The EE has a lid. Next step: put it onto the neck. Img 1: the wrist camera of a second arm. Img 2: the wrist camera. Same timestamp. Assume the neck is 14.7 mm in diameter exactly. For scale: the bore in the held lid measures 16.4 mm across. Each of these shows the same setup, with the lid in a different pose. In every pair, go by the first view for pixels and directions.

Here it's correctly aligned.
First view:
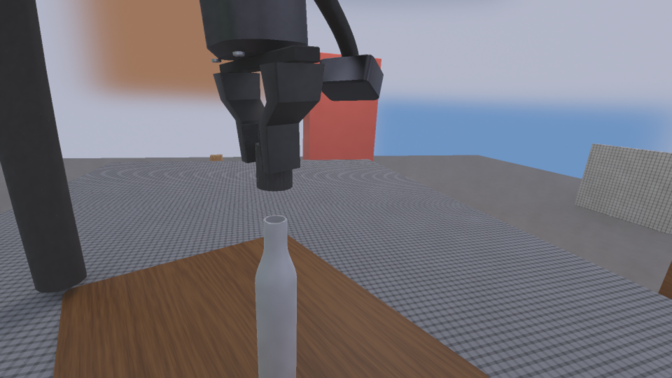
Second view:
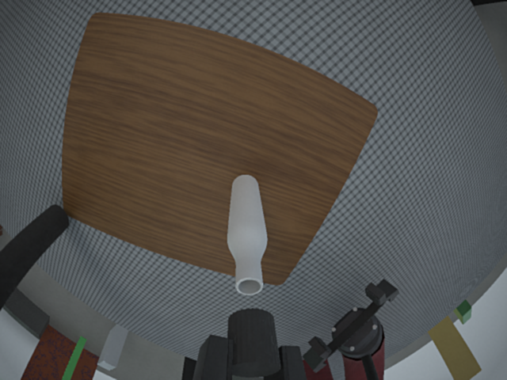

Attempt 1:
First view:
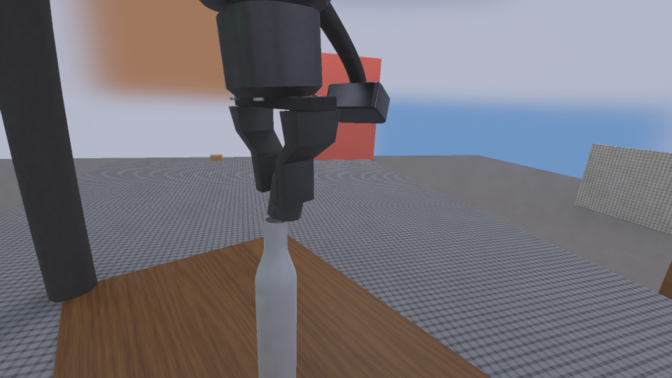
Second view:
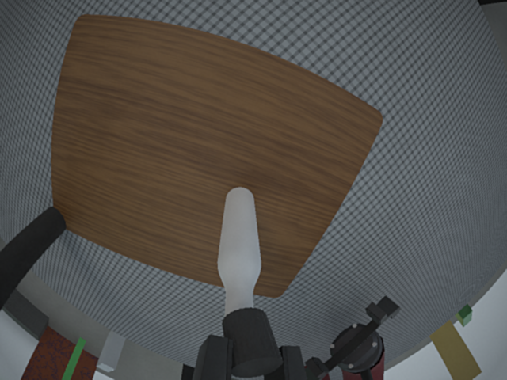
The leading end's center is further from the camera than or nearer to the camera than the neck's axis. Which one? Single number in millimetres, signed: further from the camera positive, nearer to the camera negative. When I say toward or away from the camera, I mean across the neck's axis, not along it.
+2.5
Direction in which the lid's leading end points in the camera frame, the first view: [-0.21, 0.93, 0.31]

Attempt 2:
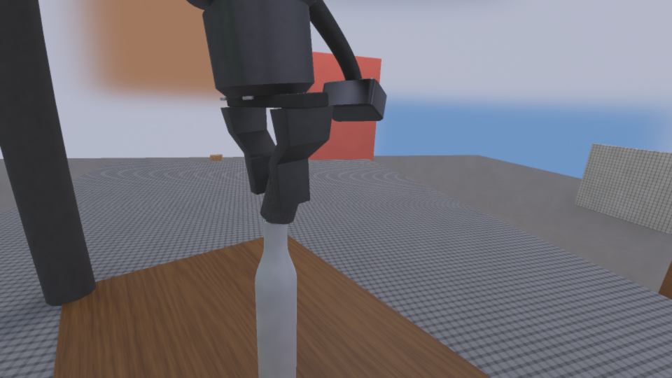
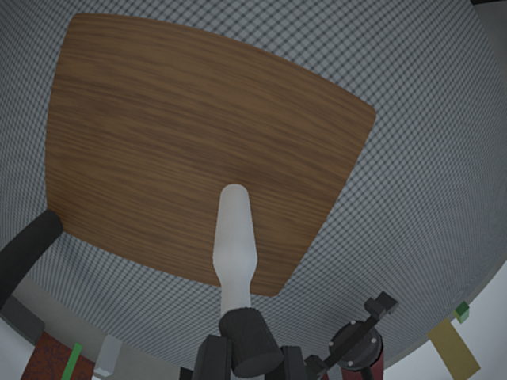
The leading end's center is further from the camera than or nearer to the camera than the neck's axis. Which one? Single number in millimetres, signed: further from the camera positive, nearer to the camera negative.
-1.4
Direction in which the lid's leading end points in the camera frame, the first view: [-0.30, 0.90, 0.31]

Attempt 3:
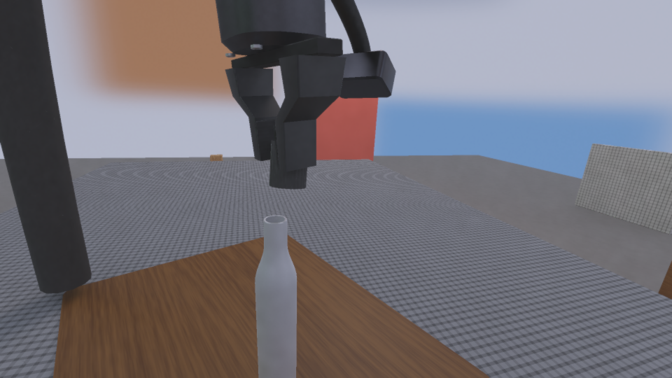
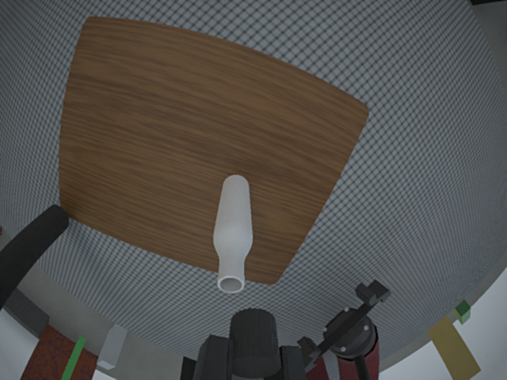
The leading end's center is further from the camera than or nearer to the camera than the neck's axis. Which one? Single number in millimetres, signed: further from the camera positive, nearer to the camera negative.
-8.1
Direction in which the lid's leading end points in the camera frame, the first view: [-0.08, 0.99, 0.14]

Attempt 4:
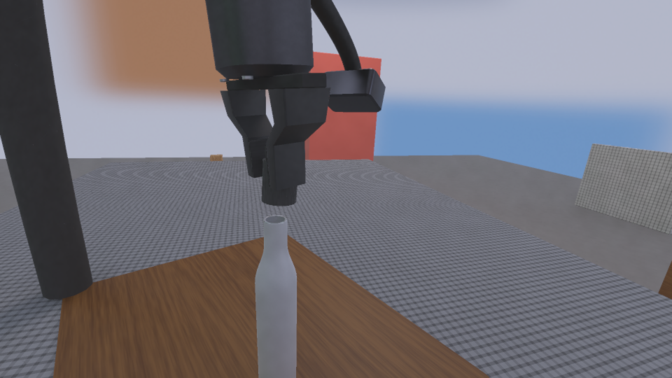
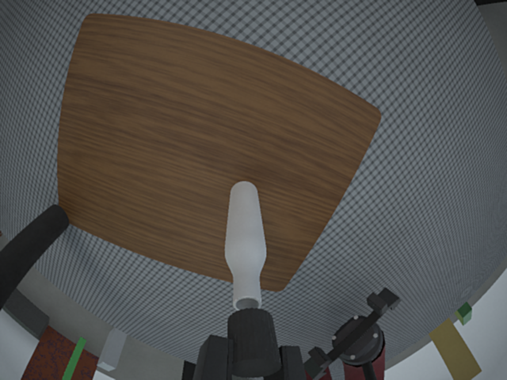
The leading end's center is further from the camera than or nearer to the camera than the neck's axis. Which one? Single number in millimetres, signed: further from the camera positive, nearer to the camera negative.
+1.2
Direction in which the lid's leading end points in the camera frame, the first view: [-0.10, 0.97, 0.23]

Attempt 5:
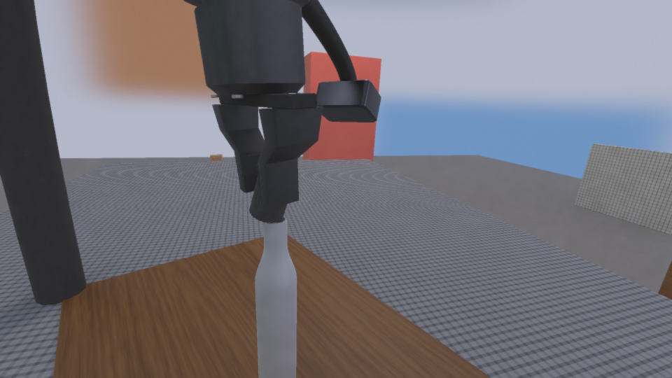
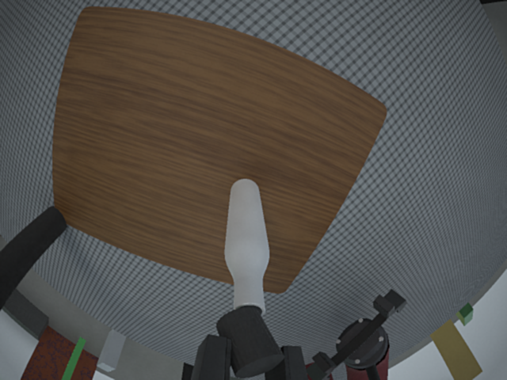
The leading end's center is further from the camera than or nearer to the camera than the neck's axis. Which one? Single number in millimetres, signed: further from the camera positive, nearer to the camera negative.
+2.1
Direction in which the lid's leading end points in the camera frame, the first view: [-0.34, 0.84, 0.42]
